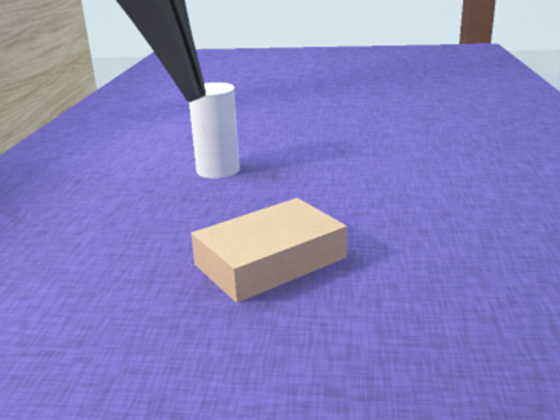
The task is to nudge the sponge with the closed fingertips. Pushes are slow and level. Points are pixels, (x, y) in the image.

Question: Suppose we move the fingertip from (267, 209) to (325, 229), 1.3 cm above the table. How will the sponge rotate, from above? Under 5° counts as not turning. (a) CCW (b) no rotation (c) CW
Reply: c

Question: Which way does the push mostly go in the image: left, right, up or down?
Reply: right
